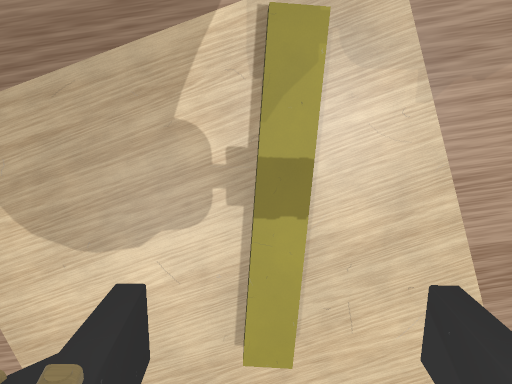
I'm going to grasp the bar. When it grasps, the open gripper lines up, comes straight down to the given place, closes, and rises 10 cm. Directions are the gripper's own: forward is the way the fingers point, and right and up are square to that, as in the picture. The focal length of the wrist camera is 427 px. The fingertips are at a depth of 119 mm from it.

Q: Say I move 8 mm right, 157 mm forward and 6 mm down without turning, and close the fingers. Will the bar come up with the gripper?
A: Yes
